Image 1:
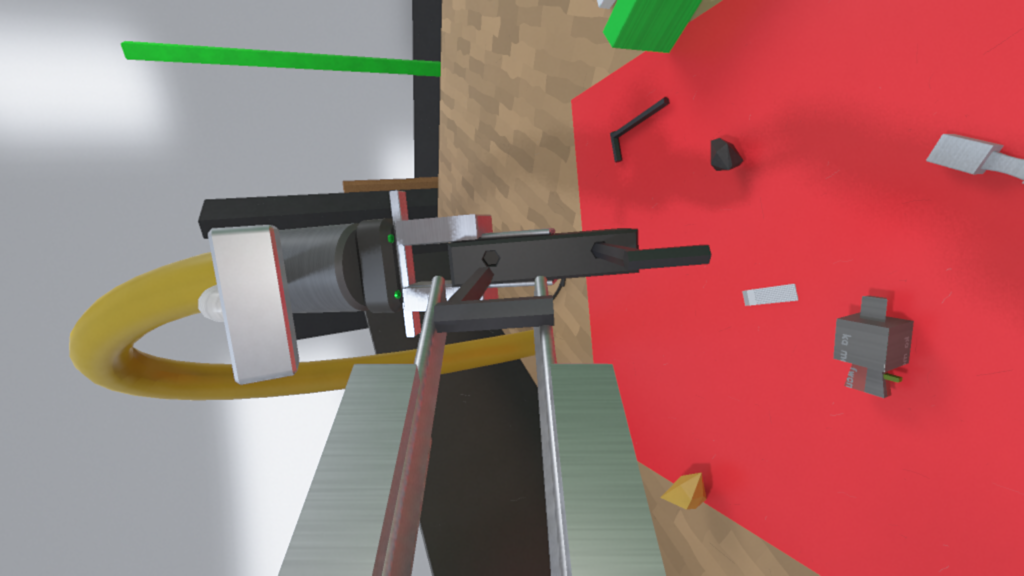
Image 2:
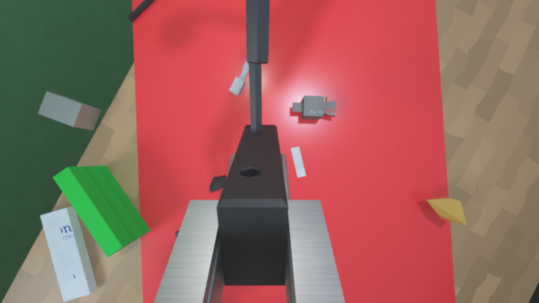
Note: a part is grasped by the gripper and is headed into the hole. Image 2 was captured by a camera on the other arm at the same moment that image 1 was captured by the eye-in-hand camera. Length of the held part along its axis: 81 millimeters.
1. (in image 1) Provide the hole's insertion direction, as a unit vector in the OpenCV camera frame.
[0.00, -0.16, 0.99]

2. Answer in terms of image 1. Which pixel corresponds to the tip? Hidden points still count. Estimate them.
[485, 275]

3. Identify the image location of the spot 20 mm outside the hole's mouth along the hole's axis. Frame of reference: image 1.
[489, 261]

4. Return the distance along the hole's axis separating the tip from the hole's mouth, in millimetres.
42.8

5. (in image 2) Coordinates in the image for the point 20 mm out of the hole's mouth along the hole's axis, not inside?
[248, 125]

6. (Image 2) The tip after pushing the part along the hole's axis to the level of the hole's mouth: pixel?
[259, 173]

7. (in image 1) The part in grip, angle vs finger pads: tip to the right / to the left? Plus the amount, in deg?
4° right

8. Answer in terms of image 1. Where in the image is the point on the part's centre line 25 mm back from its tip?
[477, 284]

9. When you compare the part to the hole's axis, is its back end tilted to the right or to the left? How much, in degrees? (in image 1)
4° left

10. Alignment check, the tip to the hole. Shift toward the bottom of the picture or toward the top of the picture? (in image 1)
Up

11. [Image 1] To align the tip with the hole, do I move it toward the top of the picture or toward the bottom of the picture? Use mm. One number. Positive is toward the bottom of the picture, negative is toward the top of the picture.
-4.0

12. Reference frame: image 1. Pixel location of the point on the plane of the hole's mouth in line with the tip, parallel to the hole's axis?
[488, 266]

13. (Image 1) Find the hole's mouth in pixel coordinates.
[491, 258]

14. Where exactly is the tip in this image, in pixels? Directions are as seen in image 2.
[257, 63]

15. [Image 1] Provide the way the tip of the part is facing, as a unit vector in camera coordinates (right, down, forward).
[0.06, -0.19, 0.98]

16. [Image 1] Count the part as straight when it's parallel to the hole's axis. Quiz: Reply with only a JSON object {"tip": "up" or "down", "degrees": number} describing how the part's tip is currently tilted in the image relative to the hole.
{"tip": "up", "degrees": 2}

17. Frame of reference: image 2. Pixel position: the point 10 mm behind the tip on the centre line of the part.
[257, 30]

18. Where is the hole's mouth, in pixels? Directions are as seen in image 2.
[250, 171]

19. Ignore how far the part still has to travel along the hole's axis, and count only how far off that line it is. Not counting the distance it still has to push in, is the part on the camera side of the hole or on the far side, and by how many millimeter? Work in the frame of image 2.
On the camera side, 1.7 mm.

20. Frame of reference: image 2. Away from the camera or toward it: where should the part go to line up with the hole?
Away from it
